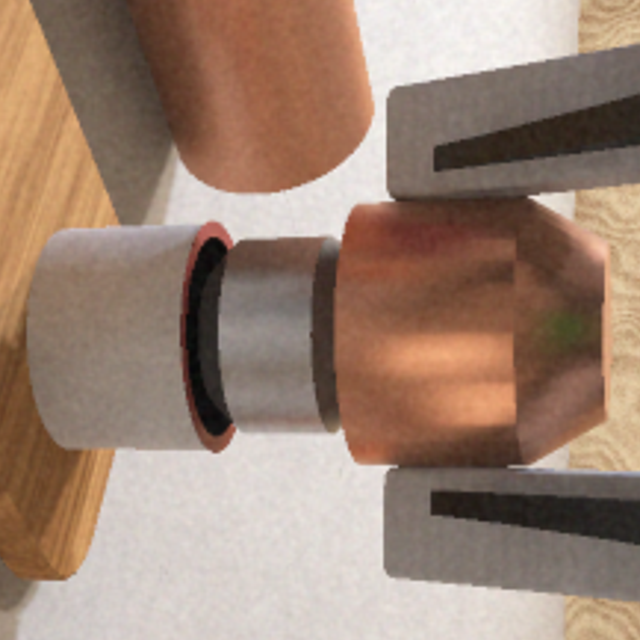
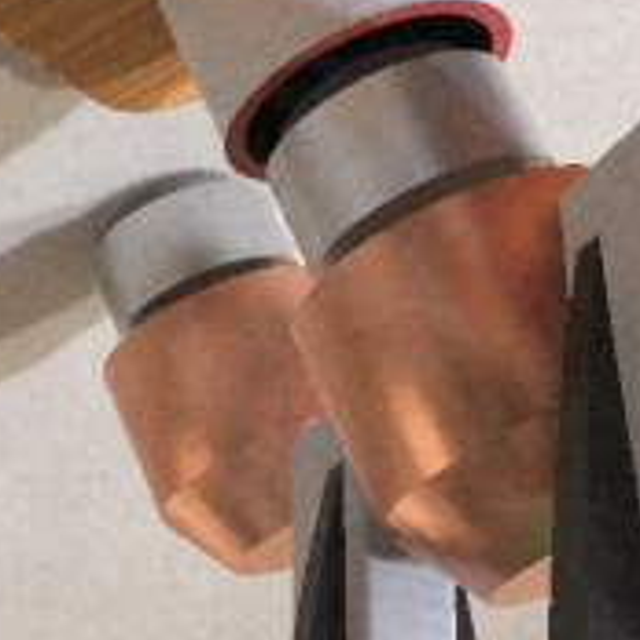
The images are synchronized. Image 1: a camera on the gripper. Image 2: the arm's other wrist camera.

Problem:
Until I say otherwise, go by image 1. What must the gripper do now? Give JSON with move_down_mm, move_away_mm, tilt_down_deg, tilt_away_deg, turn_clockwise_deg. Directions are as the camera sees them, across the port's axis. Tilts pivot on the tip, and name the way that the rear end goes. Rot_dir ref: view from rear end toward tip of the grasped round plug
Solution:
{"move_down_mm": 0.0, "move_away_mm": -0.2, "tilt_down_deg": 0, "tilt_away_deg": 0, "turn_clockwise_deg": 0}
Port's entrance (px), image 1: (216, 337)
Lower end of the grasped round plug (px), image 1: (218, 337)
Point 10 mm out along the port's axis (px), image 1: (318, 335)
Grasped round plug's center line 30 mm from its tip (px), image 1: (537, 332)
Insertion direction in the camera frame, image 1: [-0.95, -0.01, 0.31]
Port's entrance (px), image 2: (369, 95)
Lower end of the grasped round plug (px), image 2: (372, 97)
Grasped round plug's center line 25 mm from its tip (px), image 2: (525, 403)
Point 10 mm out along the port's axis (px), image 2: (428, 213)
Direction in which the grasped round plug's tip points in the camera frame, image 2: [-0.39, -0.85, 0.35]
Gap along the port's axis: 0 mm
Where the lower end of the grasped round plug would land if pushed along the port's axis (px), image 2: (371, 95)
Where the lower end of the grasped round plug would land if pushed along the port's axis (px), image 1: (217, 337)
